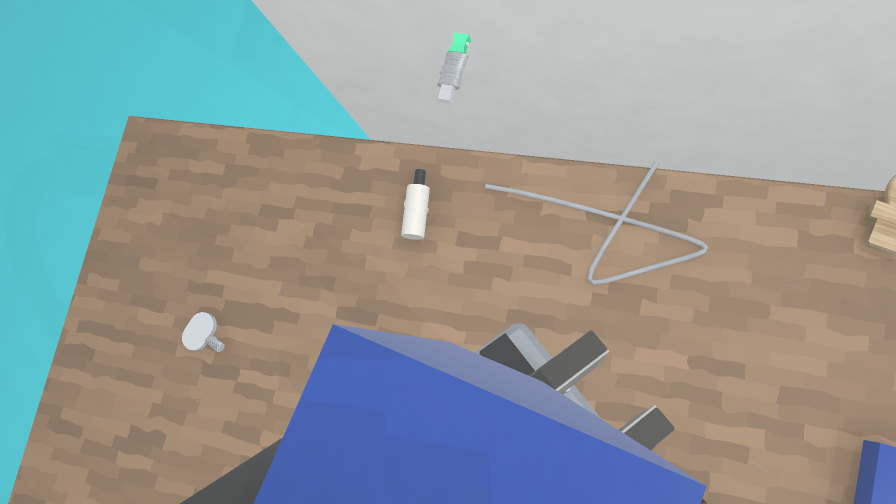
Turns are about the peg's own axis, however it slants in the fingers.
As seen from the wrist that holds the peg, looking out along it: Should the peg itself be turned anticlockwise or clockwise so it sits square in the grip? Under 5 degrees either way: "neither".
Anticlockwise
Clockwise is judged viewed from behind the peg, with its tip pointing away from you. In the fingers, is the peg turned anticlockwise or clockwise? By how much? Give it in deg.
Clockwise, 17.7 degrees
